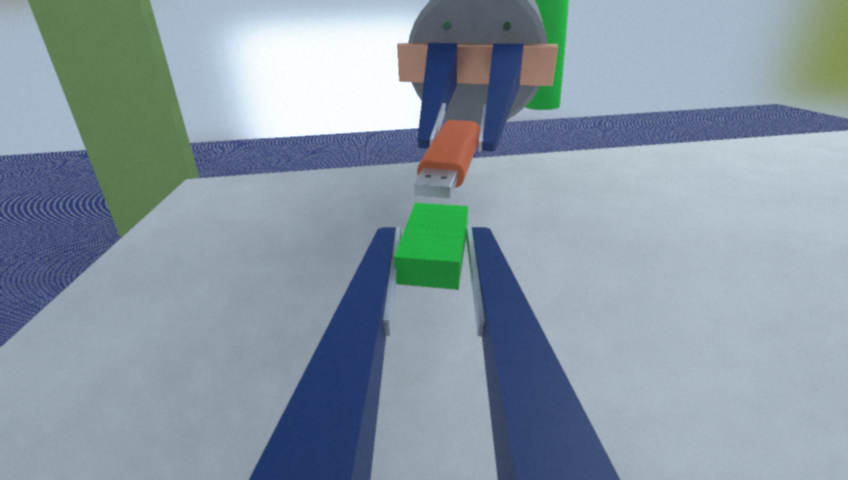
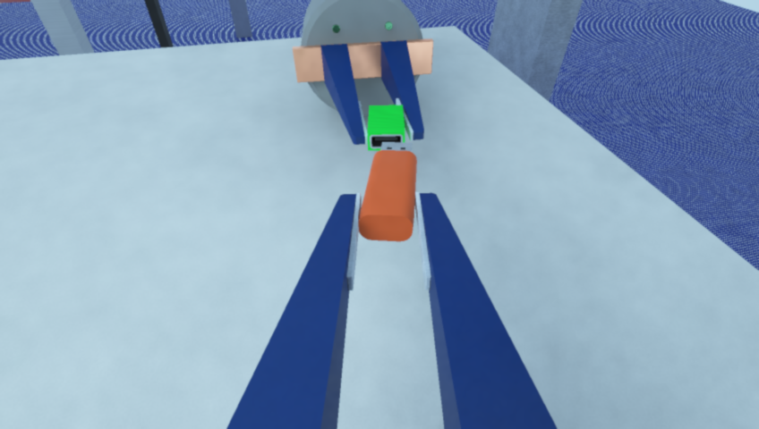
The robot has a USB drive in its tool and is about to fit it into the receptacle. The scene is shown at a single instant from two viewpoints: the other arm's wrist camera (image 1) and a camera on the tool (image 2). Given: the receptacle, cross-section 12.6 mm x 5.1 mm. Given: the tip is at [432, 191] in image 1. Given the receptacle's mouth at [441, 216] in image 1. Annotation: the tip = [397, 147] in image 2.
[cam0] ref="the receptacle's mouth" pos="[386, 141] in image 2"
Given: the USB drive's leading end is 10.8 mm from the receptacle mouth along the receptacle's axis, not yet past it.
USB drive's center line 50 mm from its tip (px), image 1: [459, 134]
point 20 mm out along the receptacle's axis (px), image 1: [448, 188]
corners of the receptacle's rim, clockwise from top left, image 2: [371, 136], [401, 135], [400, 146], [371, 147]
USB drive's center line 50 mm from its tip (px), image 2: [386, 221]
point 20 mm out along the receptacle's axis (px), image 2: [386, 165]
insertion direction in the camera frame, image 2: [0.01, -0.61, 0.79]
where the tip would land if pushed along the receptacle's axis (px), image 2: [396, 135]
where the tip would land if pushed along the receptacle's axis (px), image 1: [426, 206]
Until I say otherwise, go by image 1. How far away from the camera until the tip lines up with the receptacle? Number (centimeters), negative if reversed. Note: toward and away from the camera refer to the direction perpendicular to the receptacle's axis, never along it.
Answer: 0.19
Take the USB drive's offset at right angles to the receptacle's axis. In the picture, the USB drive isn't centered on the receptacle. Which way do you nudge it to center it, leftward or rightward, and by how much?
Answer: Rightward, 5.0 mm
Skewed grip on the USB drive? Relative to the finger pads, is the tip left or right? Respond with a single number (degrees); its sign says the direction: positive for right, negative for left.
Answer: -5
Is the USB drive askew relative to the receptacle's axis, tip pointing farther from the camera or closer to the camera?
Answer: farther
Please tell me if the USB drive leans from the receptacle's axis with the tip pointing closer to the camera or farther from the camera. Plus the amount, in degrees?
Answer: farther, 3°
